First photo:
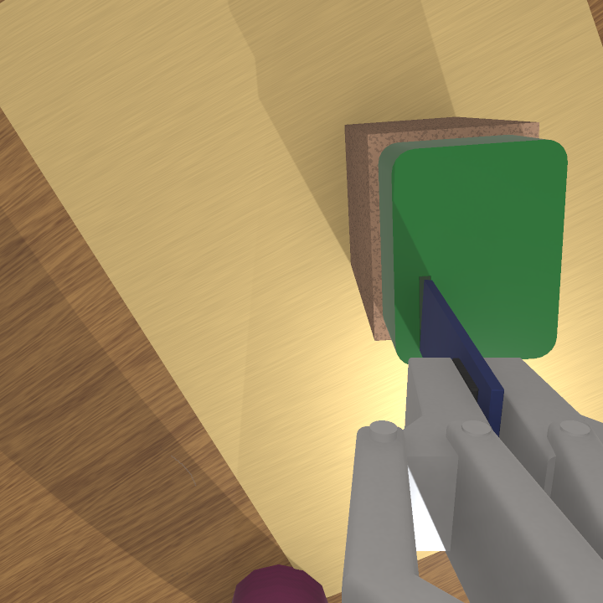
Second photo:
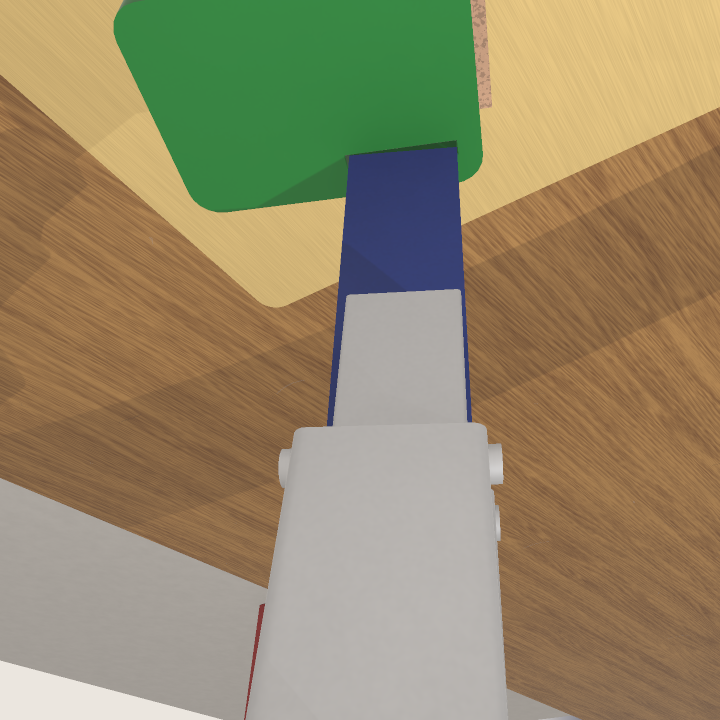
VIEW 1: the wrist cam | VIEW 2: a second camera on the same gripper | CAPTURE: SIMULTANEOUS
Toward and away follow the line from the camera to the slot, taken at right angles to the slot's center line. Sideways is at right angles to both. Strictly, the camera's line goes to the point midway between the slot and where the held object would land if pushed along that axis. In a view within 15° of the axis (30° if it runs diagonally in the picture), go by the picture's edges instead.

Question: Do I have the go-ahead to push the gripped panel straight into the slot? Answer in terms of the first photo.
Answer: Not yet. Twist the gripped panel 4° anticlockwise, as seen from its rear end. Then push it straight in.
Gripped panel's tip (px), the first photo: [425, 315]
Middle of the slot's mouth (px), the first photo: [425, 314]
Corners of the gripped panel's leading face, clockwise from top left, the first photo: [424, 279], [431, 279], [427, 350], [419, 350]
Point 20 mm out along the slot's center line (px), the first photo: [439, 337]
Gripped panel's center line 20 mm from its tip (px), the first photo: [438, 339]
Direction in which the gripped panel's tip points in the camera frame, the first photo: [0.02, -0.31, 0.95]
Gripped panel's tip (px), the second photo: [403, 155]
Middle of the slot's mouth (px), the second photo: [400, 155]
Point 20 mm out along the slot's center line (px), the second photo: [399, 218]
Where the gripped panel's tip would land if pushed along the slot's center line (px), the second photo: [403, 154]
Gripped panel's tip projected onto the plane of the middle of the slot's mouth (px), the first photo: [425, 315]
